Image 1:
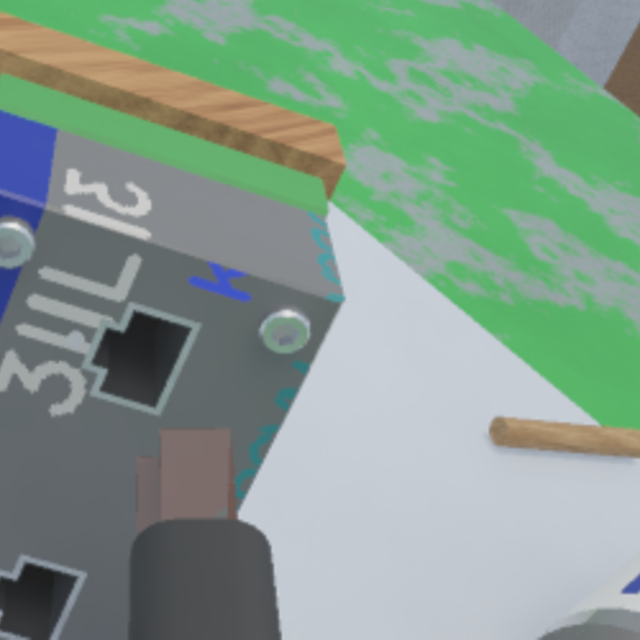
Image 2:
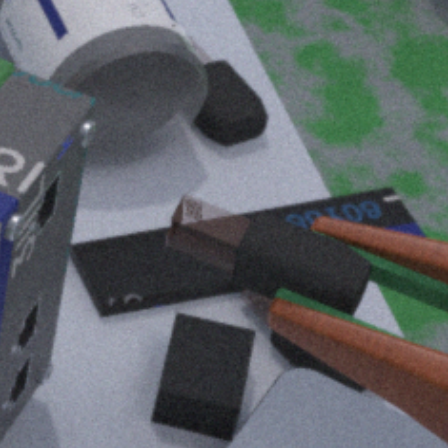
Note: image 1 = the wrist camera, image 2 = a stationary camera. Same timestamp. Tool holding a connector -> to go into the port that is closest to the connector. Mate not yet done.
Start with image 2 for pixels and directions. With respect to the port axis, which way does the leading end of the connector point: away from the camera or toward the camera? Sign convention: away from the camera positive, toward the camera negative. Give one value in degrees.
0

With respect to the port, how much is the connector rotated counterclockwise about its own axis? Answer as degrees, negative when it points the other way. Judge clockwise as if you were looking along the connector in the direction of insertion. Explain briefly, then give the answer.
Across its leading end, its midline runs from [167, 236] to [186, 201]
Matched to the port, that would run from [168, 231] to [185, 206]
So it's rolled about 20° counterclockwise
=> 20

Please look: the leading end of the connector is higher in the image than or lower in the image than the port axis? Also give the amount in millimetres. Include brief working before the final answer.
Leading end at [176, 218], port at [49, 202]
Gap along the axis ≈ 27.0 mm
Pushed straight in, it lands at [58, 170]
Its miss has a component of 33.3 px up in the image
Scale that way ≈ 4.68 px/mm
Offset = 33.3 / 4.68 = 7.1 mm
=> Higher, 7.1 mm

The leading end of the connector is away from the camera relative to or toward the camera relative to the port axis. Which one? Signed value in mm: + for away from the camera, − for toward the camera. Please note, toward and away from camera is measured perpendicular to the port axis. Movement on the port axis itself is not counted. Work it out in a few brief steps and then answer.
Image 2: leading end at [176, 218], port at [49, 202]
Image 1: leading end at [194, 476], port at [144, 359]
Let g be the gap along the axis, d the offset away from image 2's camera, and s the offset downward in image 2
s ≈ -7.1 mm
In image 2 it looks 25.2 mm out along the axis: 0.97 g + 0.25 d = 25.2
In image 1 it looks 10.9 mm out along the axis: 0.59 g + 0.73 d + 0.34 s = 10.9
Solving: g = 26.9 mm, d = -3.5 mm
=> -3.5
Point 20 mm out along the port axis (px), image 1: [144, 478]
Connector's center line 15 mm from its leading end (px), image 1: [200, 597]
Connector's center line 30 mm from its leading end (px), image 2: [316, 275]
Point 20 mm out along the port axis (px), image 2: [135, 238]
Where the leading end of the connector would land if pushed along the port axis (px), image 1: [187, 313]
